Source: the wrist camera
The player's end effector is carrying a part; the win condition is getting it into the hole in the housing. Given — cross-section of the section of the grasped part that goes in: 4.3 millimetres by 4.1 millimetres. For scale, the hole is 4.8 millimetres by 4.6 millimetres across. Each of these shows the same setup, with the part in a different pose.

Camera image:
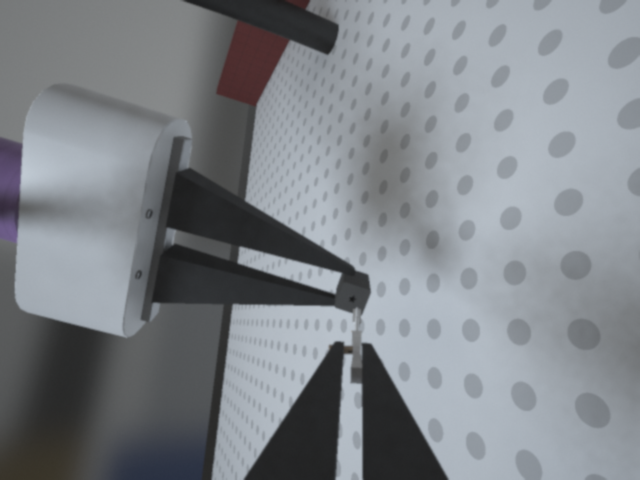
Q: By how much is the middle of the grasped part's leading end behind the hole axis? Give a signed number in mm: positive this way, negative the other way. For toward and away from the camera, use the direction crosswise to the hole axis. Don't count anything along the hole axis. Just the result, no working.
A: 2
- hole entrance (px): [352, 299]
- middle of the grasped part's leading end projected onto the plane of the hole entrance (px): [356, 301]

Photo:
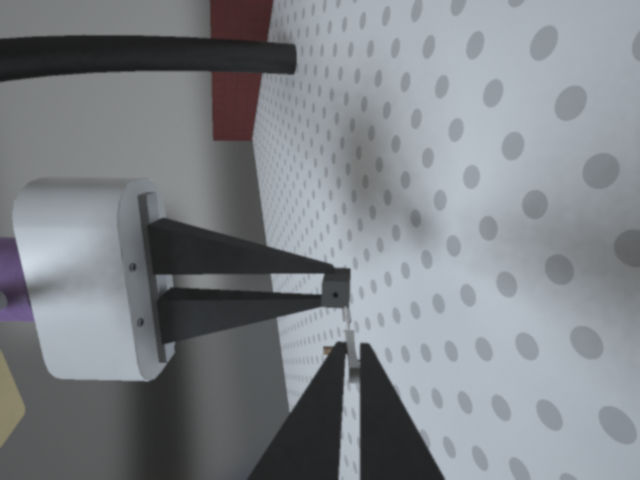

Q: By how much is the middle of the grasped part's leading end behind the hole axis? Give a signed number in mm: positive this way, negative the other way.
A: -1
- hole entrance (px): [335, 295]
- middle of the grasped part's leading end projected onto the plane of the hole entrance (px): [346, 295]

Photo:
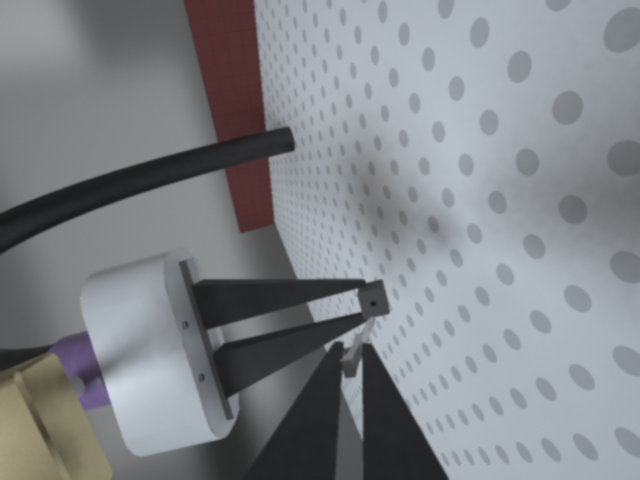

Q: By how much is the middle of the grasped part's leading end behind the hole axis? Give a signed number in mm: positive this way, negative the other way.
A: 1
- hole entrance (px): [373, 303]
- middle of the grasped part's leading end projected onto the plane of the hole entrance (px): [372, 305]

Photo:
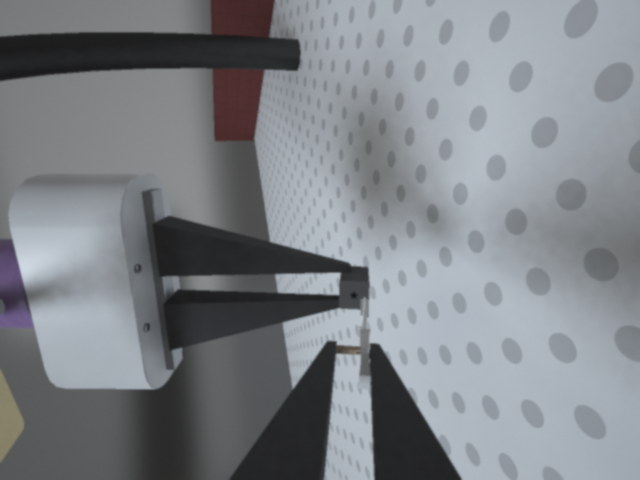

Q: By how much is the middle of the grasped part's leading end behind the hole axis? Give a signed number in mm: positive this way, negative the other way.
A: -1
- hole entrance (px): [354, 295]
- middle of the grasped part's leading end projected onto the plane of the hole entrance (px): [364, 294]

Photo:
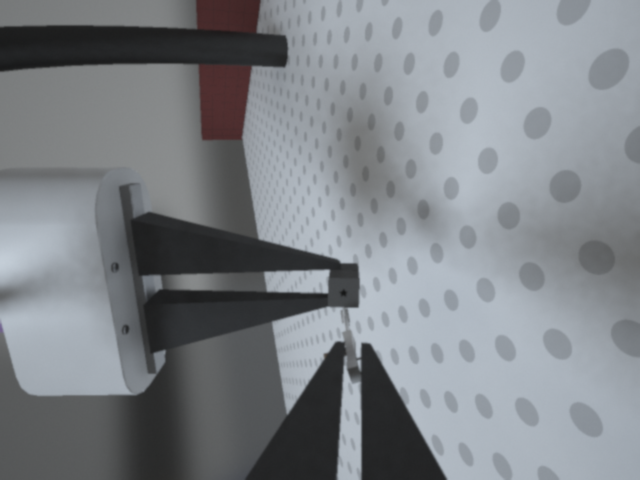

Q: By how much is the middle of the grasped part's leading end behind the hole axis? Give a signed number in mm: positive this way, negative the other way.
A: 10
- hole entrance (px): [343, 293]
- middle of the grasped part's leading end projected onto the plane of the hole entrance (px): [344, 310]

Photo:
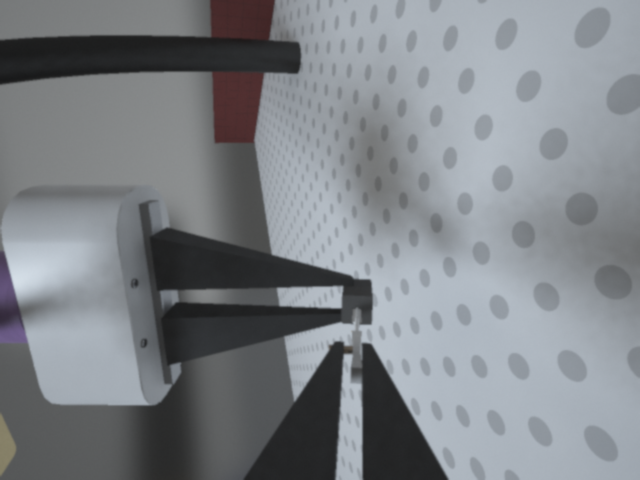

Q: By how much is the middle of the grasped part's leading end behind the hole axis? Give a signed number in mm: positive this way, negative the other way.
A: 0
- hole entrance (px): [357, 310]
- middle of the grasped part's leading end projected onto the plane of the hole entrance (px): [357, 310]

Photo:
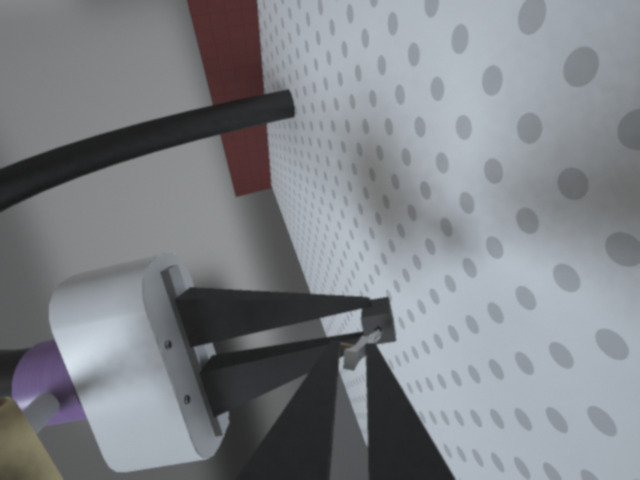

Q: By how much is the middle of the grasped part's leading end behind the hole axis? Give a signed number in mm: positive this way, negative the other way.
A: 0
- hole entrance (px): [378, 329]
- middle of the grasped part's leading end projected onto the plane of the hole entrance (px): [378, 329]

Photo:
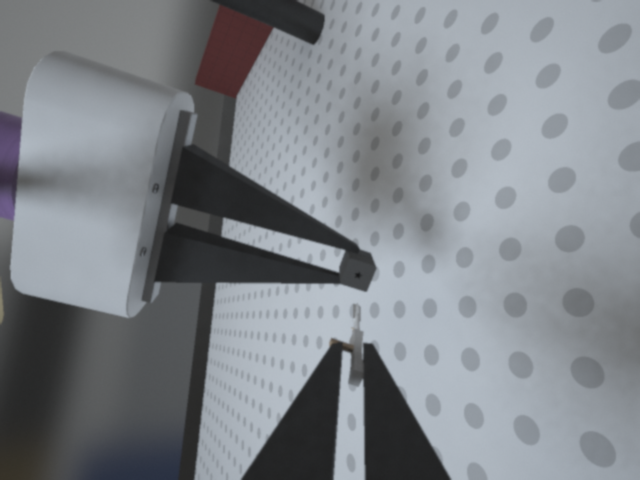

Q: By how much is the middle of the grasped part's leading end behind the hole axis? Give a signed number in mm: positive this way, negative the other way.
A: 9
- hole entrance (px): [358, 275]
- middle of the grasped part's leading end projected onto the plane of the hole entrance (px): [353, 291]
